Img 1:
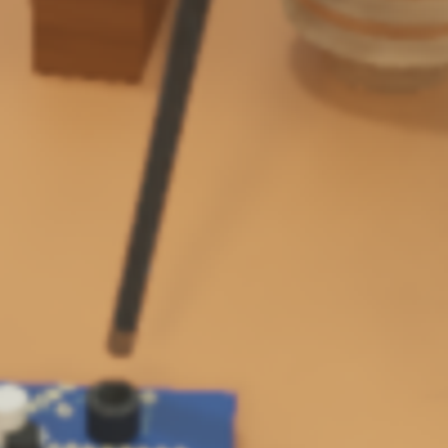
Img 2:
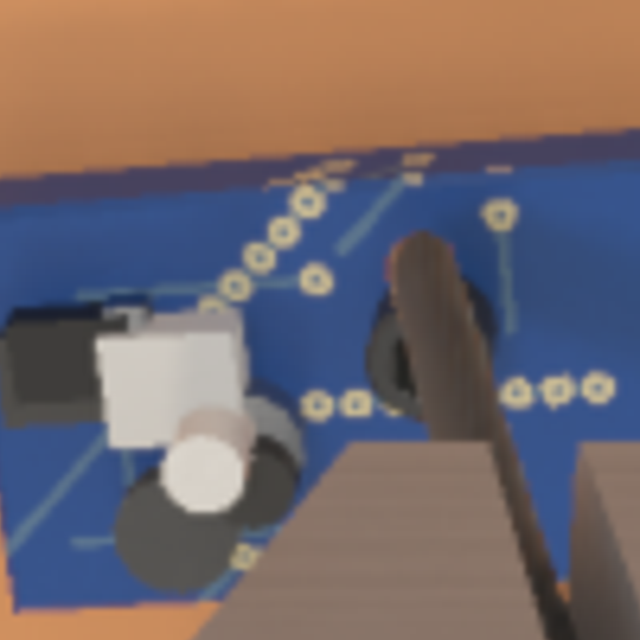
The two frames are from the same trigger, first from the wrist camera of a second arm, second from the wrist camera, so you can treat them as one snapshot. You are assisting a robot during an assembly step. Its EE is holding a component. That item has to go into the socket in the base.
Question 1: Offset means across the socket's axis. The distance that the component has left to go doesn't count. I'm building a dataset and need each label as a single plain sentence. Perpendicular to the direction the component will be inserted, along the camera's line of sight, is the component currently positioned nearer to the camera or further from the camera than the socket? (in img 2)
It is positioned nearer to the camera.
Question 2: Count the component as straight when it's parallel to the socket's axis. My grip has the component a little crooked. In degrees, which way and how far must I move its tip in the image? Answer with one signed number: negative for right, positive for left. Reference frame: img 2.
-7.7°
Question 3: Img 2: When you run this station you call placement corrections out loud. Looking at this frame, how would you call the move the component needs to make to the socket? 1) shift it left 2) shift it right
2
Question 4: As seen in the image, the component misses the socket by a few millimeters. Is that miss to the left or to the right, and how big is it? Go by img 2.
To the left, 1.6 mm
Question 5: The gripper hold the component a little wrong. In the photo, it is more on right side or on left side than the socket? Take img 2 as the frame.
Left side
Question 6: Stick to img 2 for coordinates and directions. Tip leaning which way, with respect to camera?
Away from the camera.
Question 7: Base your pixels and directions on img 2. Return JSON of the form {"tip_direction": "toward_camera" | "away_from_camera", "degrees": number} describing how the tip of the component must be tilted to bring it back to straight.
{"tip_direction": "toward_camera", "degrees": 5.9}
